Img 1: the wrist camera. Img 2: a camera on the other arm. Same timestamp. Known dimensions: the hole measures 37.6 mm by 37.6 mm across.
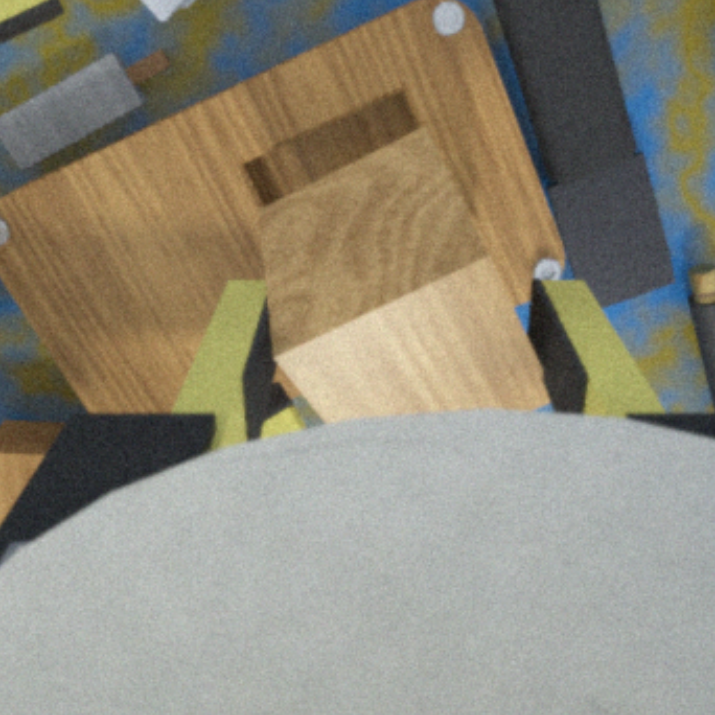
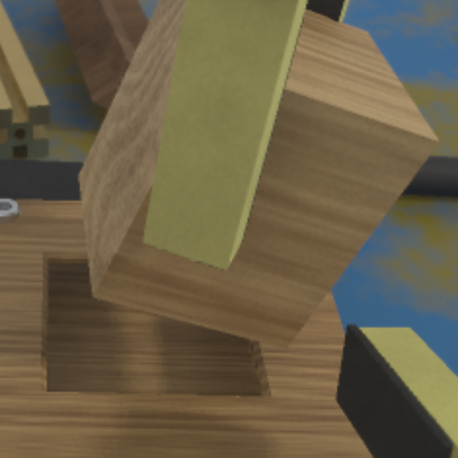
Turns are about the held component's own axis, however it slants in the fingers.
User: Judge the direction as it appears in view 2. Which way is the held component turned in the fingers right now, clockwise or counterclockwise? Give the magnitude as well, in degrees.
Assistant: 25 degrees counterclockwise

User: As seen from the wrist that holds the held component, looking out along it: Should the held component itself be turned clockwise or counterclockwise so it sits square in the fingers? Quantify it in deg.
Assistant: 25 degrees clockwise

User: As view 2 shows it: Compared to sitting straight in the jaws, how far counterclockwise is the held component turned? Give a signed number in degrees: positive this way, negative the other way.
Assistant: 25

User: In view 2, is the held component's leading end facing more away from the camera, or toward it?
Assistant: away
